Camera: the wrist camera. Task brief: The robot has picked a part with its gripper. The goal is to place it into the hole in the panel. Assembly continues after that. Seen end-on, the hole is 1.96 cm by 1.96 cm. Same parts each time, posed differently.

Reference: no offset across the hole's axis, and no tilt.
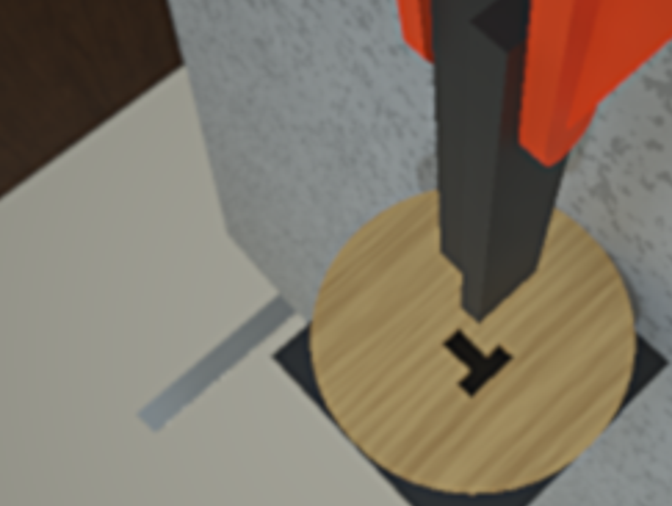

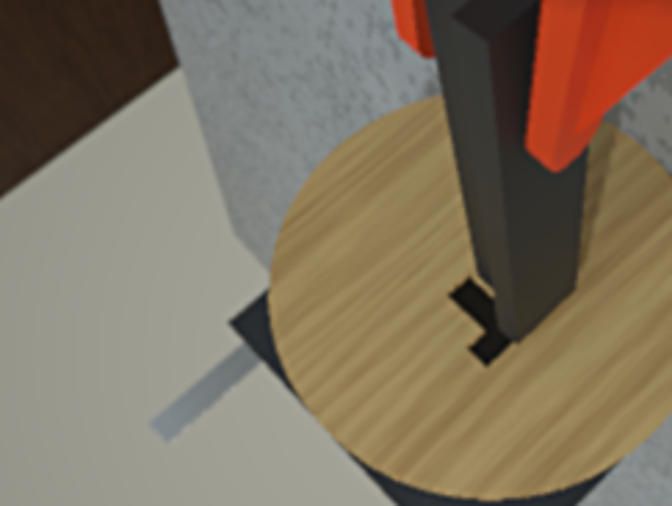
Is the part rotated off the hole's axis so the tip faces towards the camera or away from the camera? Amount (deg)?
Towards, 3°

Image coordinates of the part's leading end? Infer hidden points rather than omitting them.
[517, 291]

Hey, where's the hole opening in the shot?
[487, 311]

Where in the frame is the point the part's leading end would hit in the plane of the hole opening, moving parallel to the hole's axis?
[515, 301]

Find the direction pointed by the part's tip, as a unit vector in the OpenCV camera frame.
[0.12, 0.36, 0.92]
